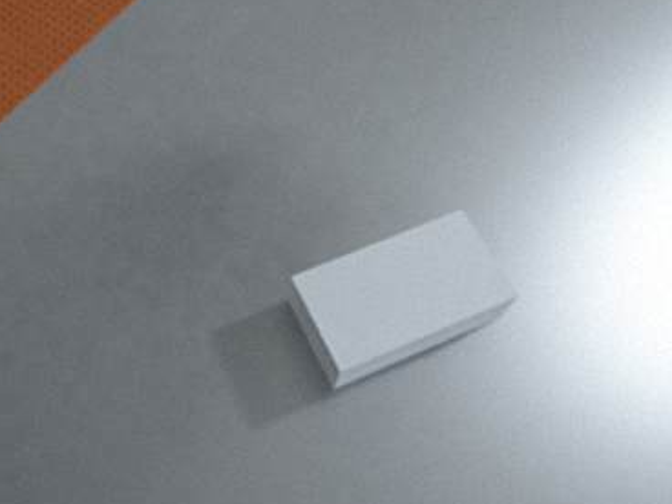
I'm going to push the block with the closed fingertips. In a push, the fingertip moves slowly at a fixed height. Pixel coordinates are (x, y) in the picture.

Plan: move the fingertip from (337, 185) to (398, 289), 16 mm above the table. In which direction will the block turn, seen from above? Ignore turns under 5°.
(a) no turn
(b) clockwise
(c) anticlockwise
a
